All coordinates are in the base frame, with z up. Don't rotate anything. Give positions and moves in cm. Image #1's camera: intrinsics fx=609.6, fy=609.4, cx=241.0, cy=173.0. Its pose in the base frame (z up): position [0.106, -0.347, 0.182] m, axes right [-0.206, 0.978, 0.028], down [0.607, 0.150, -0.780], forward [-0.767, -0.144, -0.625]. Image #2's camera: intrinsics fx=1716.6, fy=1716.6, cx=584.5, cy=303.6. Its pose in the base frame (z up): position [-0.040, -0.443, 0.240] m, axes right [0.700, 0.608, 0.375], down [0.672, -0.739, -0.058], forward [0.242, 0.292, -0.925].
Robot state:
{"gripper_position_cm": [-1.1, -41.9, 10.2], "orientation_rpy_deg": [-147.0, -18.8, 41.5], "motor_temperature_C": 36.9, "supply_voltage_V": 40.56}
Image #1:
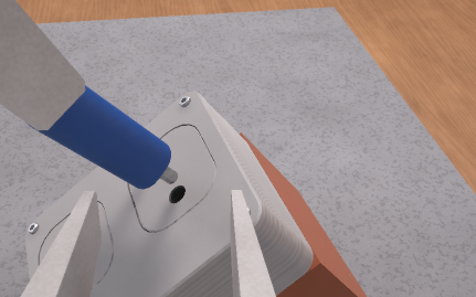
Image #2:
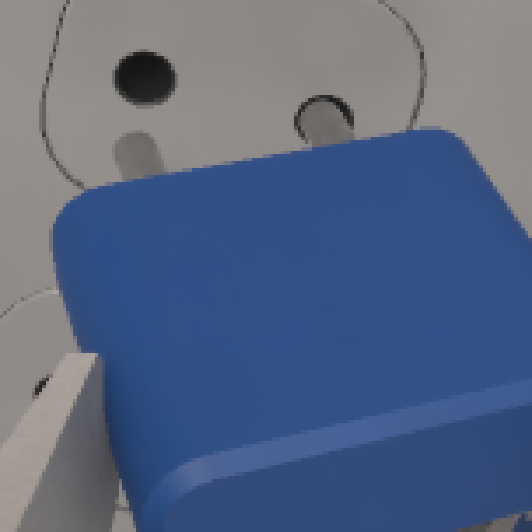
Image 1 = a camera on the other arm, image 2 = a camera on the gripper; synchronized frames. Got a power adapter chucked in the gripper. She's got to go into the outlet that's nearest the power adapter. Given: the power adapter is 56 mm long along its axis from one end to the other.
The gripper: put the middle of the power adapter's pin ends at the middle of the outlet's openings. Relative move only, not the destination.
[-0.1, 0.4, -0.5]

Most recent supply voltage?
40.56 V
